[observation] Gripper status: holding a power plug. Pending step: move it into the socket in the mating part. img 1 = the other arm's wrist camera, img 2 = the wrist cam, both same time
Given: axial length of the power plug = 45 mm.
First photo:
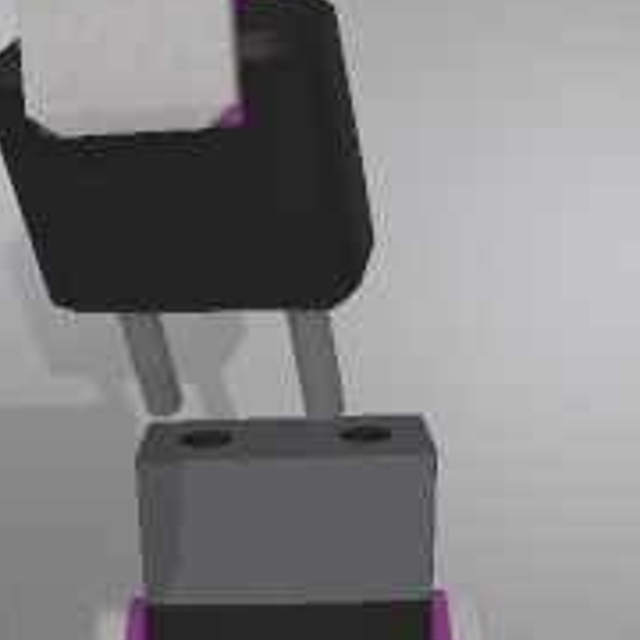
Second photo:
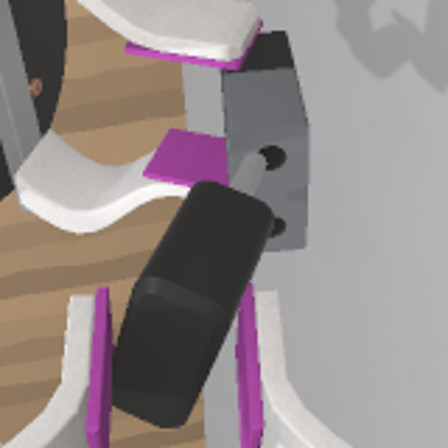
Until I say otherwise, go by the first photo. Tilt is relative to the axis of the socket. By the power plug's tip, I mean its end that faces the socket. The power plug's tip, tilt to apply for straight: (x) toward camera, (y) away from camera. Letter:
x
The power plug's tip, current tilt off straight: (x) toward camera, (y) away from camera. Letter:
y
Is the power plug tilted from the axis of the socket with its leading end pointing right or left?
Right
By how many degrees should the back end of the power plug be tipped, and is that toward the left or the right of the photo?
8°, toward the right.
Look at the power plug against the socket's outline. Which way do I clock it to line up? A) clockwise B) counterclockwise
B
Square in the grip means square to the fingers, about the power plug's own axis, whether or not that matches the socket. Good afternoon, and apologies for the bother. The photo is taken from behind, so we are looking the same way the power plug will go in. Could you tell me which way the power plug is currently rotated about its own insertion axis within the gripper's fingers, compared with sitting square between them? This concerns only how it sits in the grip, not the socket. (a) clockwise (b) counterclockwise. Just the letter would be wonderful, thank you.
a
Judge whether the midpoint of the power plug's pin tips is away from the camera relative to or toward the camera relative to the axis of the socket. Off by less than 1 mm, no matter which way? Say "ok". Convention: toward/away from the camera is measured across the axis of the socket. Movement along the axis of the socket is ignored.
Toward
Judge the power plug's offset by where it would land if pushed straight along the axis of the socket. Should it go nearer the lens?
No
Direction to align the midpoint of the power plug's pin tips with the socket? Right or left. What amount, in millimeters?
Right, 4.7 mm
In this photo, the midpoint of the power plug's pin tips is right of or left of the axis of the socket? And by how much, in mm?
Left, 4.7 mm
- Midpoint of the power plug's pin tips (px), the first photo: (243, 410)
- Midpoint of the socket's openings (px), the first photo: (285, 436)
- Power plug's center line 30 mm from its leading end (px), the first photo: (185, 169)
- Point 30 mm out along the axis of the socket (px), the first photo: (276, 181)
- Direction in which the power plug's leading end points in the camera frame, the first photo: [0.26, 0.81, 0.53]
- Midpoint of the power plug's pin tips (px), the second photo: (242, 198)
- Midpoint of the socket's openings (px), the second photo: (270, 194)
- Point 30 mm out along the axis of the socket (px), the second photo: (286, 313)
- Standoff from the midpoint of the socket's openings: 5.2 mm
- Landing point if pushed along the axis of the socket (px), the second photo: (240, 179)
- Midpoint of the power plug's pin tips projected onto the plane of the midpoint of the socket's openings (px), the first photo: (245, 454)
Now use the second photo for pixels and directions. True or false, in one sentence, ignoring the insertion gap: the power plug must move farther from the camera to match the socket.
True, it must move farther from the camera.
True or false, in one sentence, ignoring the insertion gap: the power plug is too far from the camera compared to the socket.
False, it is not too far from the camera.
